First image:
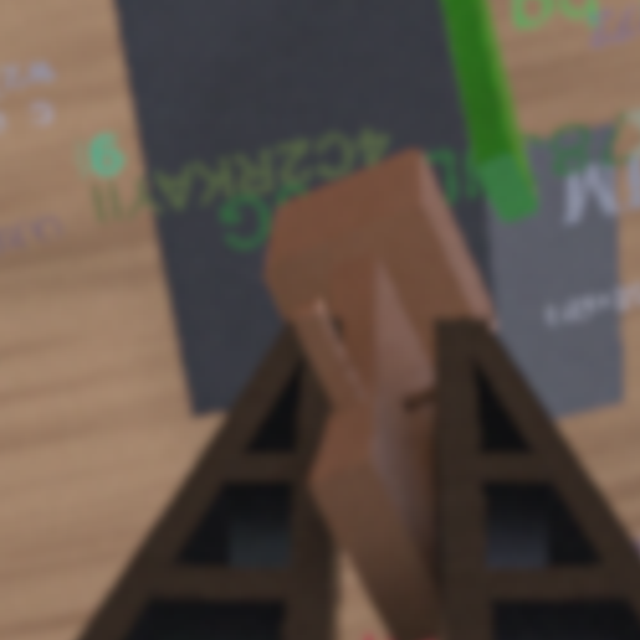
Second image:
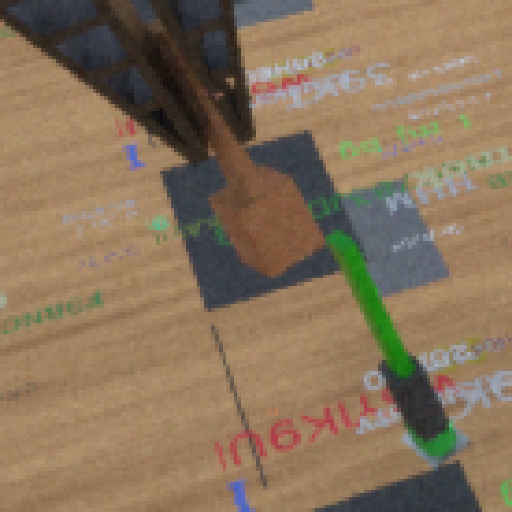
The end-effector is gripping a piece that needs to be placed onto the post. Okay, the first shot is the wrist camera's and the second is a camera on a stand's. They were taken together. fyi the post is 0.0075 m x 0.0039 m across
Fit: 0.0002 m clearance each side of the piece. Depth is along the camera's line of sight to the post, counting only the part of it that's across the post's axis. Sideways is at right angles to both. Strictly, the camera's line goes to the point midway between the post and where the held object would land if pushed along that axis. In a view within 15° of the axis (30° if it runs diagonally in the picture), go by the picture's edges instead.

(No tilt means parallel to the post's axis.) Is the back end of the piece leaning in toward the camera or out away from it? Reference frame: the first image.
toward
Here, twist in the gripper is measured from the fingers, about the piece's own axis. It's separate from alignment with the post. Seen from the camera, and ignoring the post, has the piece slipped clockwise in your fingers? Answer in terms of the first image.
No
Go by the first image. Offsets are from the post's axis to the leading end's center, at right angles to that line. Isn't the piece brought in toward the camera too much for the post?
No
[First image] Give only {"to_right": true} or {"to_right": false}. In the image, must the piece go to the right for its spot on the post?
{"to_right": true}
